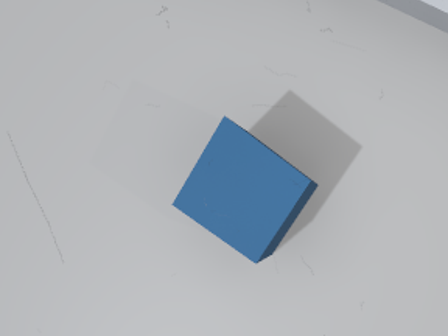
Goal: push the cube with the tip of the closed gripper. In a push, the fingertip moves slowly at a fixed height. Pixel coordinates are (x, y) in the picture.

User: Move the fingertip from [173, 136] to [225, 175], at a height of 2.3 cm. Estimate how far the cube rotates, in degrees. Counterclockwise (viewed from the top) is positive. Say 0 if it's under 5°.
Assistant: 0
